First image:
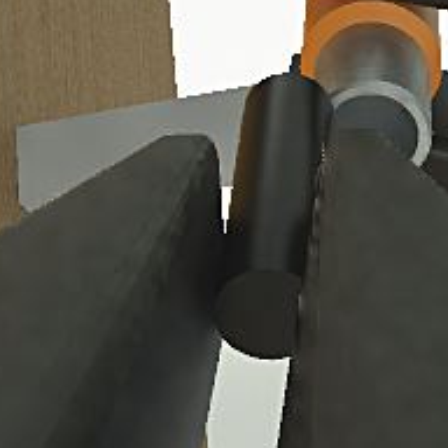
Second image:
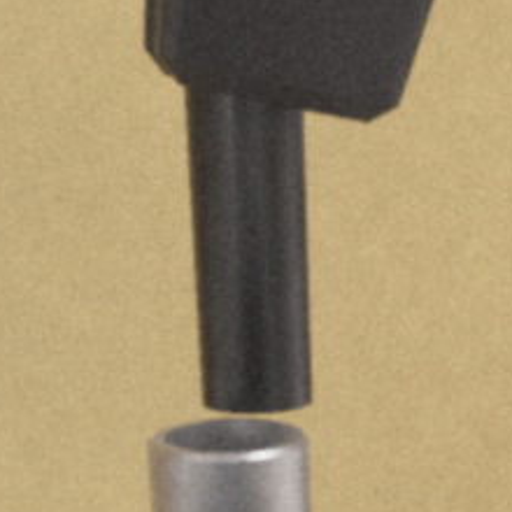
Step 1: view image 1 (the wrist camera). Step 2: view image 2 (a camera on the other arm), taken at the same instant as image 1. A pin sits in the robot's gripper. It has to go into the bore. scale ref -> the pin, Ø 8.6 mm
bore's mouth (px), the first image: (371, 136)
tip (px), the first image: (288, 113)
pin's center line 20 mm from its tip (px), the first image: (278, 223)
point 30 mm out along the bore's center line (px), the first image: (369, 313)
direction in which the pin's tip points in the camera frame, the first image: [-0.04, -0.53, 0.85]
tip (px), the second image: (257, 401)
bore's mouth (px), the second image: (227, 435)
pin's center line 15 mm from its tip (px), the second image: (248, 198)
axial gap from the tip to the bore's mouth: 0.6 mm
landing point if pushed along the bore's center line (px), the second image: (257, 409)
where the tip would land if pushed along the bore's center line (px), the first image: (289, 110)
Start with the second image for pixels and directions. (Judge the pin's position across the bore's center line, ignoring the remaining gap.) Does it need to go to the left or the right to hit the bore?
left
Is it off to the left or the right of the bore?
right
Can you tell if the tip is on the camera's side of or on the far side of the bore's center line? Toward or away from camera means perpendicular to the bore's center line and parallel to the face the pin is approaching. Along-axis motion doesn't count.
far side
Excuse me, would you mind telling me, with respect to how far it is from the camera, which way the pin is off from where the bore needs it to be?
Too far from the camera
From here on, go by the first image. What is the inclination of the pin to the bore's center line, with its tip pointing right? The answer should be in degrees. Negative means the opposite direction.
0
